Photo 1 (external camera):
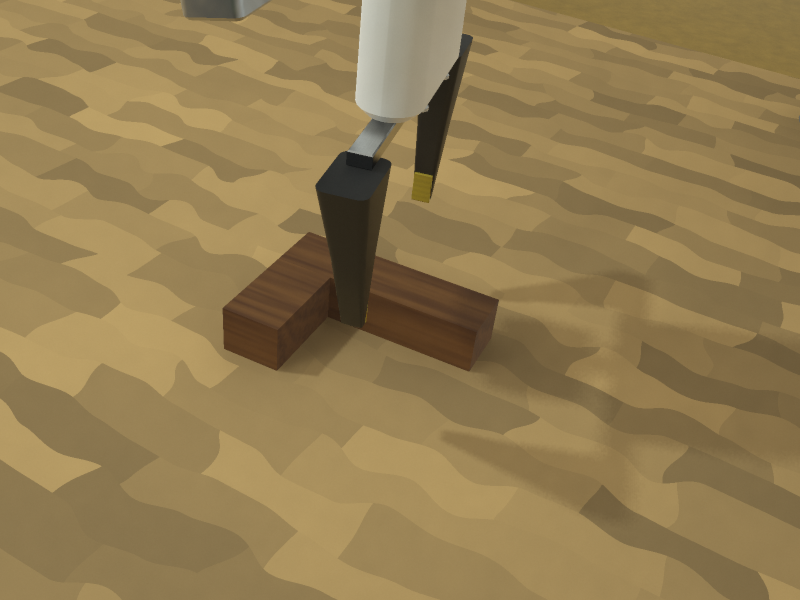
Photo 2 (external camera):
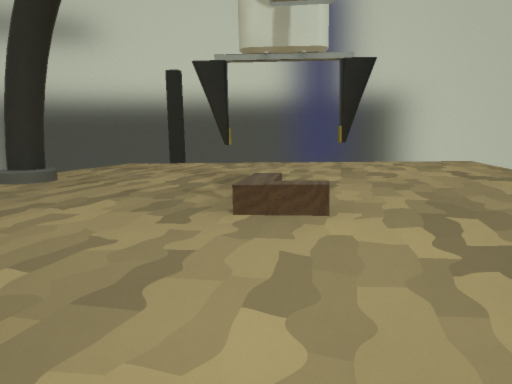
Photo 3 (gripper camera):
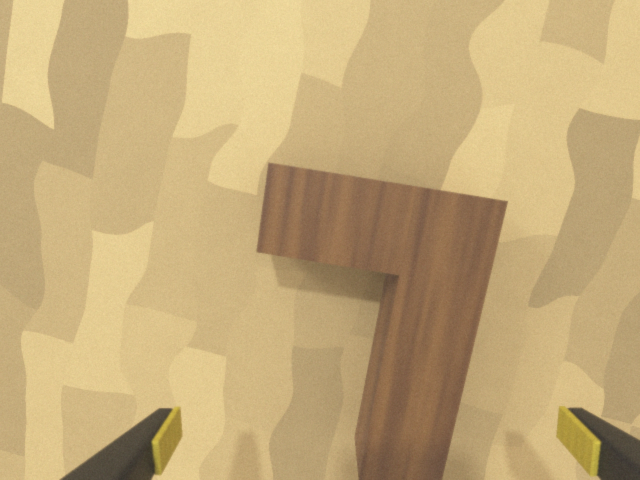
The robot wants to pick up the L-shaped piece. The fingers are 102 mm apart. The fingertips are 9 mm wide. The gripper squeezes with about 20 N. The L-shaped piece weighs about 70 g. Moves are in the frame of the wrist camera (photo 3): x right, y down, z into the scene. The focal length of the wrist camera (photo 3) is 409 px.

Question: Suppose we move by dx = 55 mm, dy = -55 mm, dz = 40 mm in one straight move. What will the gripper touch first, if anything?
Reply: The L-shaped piece

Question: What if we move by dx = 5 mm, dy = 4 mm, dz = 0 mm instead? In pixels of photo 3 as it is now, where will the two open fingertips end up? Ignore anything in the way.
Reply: (199, 435) and (574, 436)

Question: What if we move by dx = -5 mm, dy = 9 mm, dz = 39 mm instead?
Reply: (203, 398) and (480, 398)
